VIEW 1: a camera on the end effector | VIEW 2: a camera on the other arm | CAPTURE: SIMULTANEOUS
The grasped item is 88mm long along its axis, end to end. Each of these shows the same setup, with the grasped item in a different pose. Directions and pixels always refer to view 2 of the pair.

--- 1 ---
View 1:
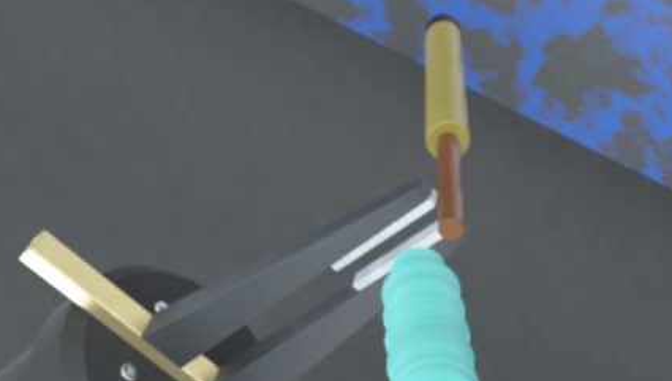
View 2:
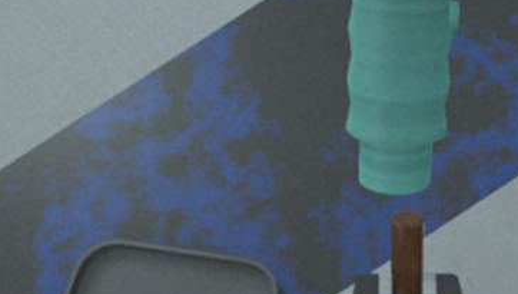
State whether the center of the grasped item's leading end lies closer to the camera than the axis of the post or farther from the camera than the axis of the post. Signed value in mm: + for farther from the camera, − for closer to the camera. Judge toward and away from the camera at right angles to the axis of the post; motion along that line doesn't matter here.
-8
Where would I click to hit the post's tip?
(407, 217)
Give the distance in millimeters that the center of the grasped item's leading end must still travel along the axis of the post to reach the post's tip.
12 mm

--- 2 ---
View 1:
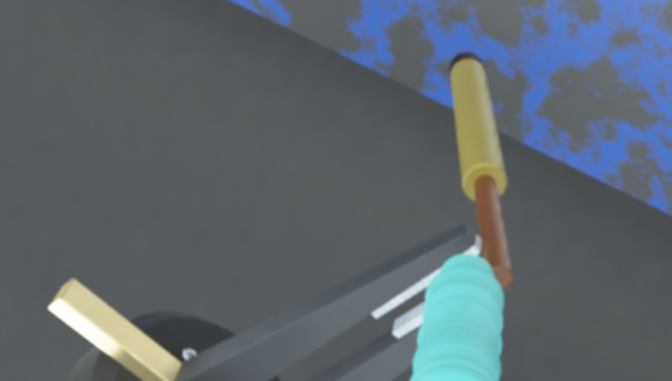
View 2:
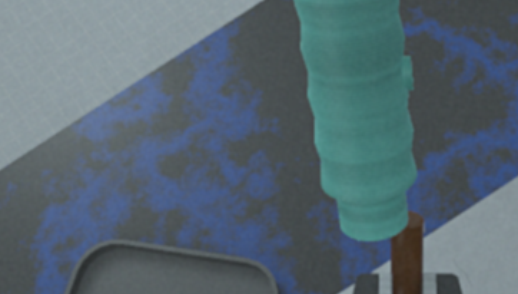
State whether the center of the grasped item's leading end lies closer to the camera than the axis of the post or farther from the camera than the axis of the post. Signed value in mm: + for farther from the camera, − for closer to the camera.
-5
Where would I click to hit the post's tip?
(407, 217)
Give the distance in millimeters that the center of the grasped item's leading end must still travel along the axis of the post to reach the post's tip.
2 mm

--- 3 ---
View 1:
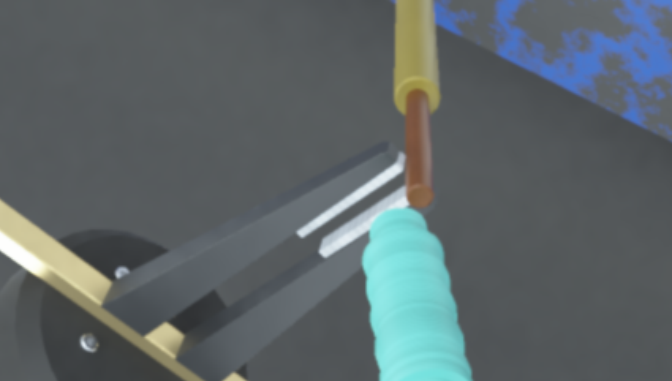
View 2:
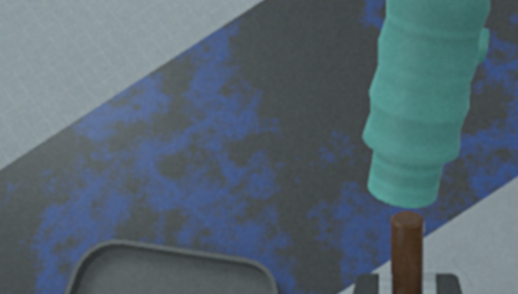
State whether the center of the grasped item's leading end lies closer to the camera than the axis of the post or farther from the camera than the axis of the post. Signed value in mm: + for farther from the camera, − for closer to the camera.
-6
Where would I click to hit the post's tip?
(407, 217)
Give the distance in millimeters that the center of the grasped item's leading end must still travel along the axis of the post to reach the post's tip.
8 mm
